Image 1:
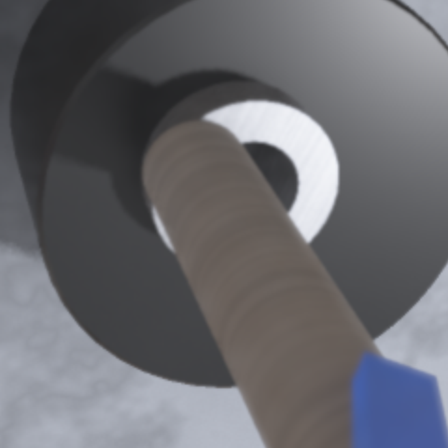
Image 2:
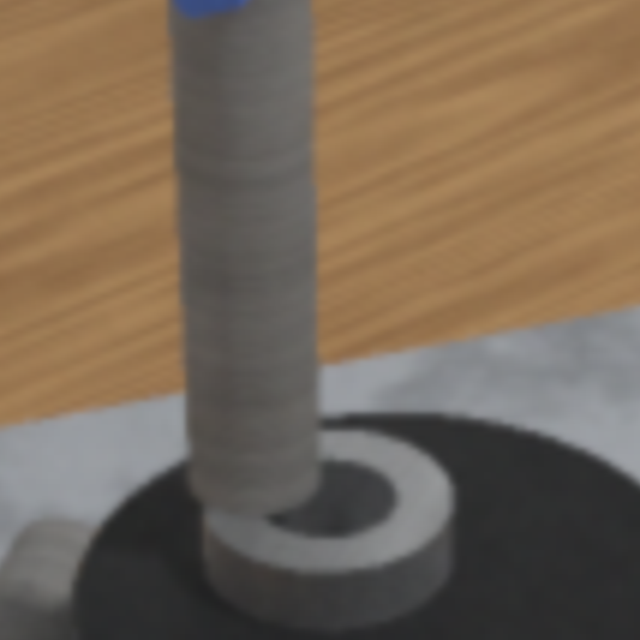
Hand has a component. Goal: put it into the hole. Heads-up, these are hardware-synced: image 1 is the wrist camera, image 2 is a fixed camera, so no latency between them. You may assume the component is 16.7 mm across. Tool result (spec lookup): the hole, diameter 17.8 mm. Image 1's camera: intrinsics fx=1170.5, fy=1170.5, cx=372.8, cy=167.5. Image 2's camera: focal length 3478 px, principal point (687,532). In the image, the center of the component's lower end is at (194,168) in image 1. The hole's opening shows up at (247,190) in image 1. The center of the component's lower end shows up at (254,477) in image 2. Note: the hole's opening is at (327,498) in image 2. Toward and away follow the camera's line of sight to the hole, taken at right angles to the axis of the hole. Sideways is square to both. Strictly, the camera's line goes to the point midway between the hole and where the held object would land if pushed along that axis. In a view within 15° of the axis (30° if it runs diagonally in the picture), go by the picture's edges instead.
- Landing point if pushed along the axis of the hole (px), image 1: (194,168)
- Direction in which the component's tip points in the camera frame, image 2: [-0.05, 0.81, 0.58]
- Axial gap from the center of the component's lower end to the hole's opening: 0.2 mm
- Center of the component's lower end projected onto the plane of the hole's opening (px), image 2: (254,479)

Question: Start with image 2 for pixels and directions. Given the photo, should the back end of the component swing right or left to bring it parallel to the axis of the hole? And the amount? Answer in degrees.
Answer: 0°

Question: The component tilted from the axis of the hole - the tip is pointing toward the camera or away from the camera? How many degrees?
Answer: 0°
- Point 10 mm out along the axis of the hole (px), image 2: (326,432)

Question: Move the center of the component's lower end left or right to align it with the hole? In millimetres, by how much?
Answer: Right, 9.1 mm

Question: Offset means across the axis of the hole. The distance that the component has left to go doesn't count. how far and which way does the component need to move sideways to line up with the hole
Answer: 9.1 mm right

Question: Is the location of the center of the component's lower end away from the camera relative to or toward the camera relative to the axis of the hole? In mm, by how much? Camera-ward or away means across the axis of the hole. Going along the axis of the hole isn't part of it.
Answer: Away, 4.7 mm

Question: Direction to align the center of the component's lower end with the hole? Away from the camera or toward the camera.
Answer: Toward
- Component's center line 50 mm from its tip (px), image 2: (244,132)
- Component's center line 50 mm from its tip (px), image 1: (291,340)
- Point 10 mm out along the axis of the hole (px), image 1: (265,218)
